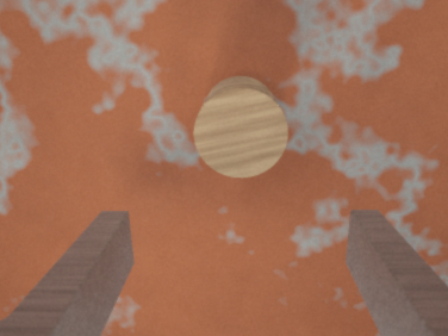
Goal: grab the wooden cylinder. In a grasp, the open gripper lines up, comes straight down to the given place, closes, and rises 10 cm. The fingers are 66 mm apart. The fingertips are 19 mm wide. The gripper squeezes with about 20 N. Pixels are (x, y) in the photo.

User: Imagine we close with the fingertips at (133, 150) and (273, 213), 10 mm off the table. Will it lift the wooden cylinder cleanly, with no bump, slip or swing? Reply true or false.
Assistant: false
